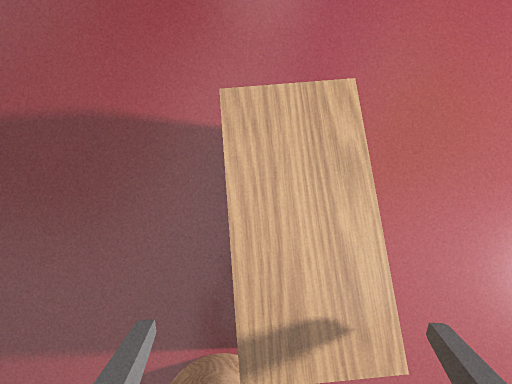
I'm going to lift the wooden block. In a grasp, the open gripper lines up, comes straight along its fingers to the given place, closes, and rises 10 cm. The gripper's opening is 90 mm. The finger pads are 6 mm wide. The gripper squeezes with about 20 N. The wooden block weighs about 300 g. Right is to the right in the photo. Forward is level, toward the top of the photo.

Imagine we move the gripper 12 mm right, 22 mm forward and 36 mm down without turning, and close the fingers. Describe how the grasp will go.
It's held firmly, and lifts cleanly.

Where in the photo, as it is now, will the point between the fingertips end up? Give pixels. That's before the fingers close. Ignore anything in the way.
[307, 262]

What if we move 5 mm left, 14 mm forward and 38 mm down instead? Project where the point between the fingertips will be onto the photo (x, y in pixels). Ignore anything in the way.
[271, 279]

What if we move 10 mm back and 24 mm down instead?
[285, 344]

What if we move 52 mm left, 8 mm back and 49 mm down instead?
[170, 329]

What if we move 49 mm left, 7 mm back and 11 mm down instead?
[152, 342]

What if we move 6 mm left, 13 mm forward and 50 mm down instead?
[268, 281]

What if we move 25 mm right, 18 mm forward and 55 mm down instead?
[328, 270]

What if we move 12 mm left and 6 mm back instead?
[255, 347]

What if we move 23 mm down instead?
[285, 317]
